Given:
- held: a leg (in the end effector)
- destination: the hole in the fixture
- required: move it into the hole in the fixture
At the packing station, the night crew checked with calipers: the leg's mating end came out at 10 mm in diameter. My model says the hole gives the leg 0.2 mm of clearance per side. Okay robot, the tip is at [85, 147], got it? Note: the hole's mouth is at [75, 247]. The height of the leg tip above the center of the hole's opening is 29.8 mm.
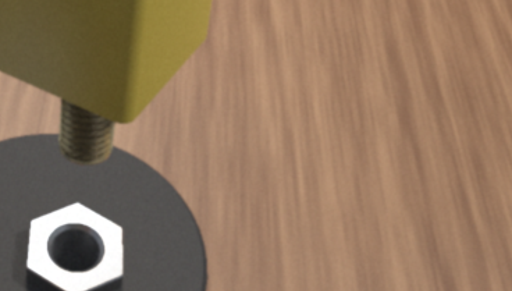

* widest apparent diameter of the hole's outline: 50 px
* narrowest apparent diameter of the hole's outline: 42 px
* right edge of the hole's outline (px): [100, 250]
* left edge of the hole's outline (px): [51, 243]
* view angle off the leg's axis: 46°
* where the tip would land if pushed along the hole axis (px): [75, 235]
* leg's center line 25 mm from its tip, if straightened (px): [95, 49]
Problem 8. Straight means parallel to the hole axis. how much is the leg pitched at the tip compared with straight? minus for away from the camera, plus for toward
+7°
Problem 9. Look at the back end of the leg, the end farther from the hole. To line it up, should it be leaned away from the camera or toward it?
Toward it
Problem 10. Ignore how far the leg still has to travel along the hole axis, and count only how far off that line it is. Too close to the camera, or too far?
Too far.
